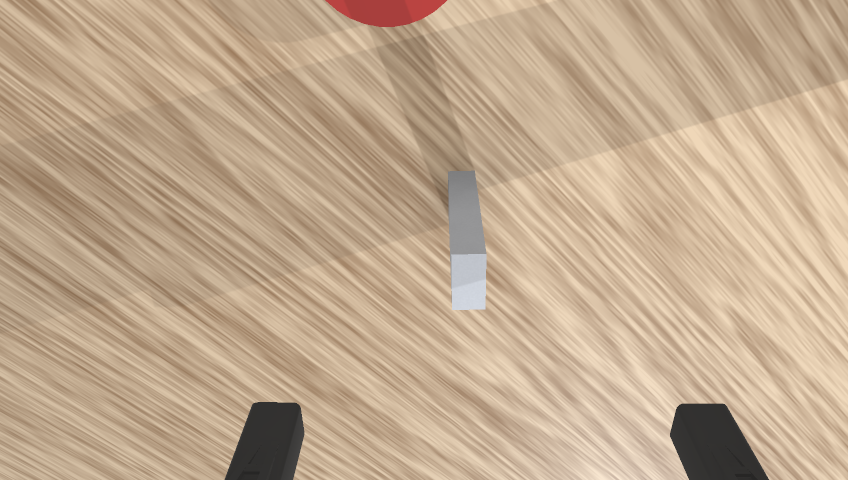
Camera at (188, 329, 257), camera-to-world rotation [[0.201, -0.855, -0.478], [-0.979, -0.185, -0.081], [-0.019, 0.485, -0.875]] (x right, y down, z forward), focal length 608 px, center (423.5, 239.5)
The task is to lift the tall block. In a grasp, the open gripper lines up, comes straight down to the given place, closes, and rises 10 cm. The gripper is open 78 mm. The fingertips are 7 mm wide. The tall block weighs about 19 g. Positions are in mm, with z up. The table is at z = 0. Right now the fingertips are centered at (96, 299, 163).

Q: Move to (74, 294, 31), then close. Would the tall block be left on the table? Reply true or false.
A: false

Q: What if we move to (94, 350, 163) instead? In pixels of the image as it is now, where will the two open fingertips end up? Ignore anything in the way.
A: (56, 387) and (432, 387)
